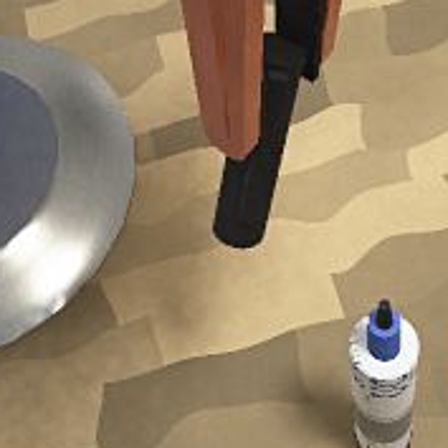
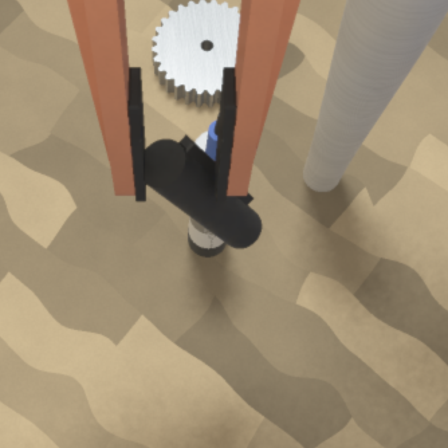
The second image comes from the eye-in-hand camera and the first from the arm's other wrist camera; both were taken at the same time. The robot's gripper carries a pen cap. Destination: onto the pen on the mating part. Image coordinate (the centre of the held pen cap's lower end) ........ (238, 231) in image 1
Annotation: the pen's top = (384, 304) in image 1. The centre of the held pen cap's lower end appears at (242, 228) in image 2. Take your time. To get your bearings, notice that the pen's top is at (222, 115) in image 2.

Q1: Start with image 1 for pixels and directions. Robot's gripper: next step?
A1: Swing the pen cap's top 17° left and 19° towards the camera, pivoting on its lower end. Shift the pen cap 27 mm right and 19 mm towards the camera. Then slide it straight on.

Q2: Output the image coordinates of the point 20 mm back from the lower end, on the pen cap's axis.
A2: (254, 156)

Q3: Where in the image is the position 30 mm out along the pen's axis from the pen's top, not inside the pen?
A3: (385, 238)

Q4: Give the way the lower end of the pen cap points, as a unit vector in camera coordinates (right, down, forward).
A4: [-0.16, 0.80, 0.58]

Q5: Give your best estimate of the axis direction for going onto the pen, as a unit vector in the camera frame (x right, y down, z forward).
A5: [0.10, 0.55, 0.83]

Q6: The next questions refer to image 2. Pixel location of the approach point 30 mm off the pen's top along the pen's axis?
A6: (229, 56)

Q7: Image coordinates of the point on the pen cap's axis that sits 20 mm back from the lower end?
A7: (210, 202)

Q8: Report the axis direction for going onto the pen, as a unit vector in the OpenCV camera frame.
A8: [0.00, 0.37, 0.93]

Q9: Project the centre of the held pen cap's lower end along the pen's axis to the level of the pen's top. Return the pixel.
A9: (241, 231)

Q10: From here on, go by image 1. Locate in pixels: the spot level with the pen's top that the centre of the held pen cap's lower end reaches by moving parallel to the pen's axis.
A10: (239, 236)

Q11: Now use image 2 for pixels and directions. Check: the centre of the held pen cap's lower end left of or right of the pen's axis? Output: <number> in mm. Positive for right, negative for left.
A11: 10
